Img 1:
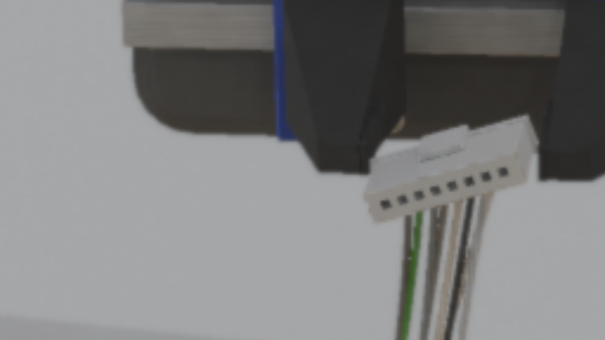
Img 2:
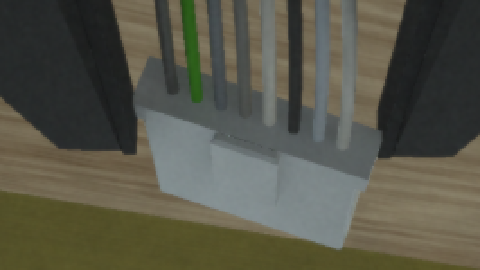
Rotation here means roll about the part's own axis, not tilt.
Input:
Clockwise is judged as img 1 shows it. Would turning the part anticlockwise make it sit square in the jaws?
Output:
No

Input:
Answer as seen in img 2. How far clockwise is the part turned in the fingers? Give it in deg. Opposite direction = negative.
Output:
19
